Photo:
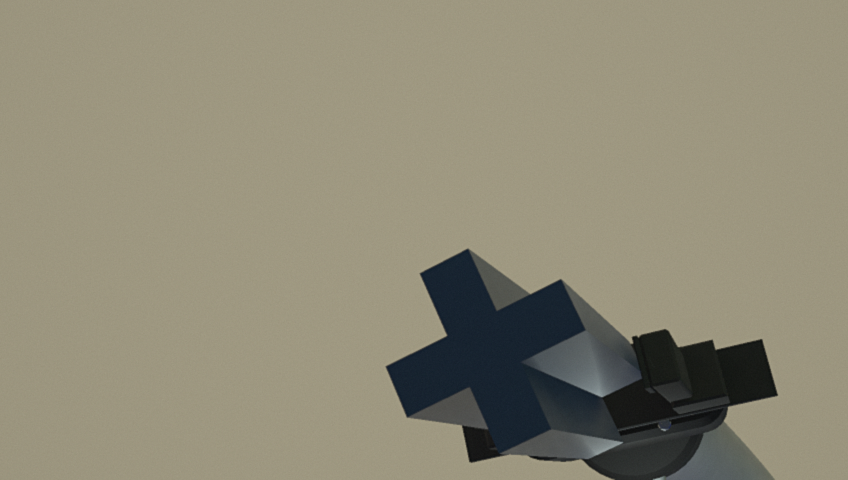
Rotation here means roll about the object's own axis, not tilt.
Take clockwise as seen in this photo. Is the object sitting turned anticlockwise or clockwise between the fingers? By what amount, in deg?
anticlockwise, 12°
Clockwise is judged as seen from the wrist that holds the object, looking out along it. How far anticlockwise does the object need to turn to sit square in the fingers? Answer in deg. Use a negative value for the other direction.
12
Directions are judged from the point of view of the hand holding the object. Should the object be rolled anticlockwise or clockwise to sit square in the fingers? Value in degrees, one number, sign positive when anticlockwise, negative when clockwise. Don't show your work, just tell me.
12
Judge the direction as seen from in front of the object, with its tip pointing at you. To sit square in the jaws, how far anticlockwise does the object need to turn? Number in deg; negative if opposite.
-12
